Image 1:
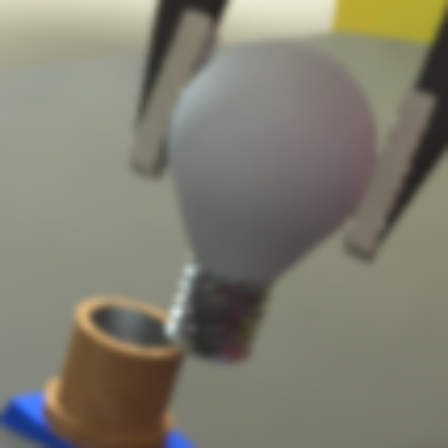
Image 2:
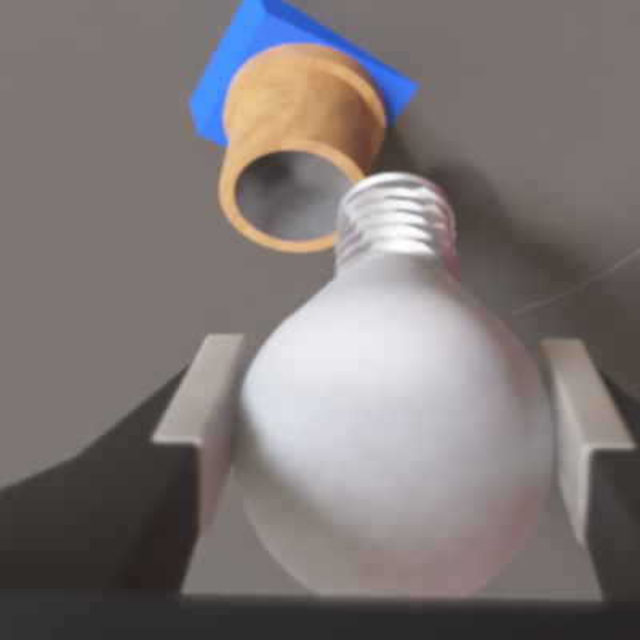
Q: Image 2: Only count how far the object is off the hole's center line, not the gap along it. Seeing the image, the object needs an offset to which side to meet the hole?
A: The left
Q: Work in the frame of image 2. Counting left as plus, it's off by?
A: -15.0 mm
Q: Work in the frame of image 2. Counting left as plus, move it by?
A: 15.0 mm
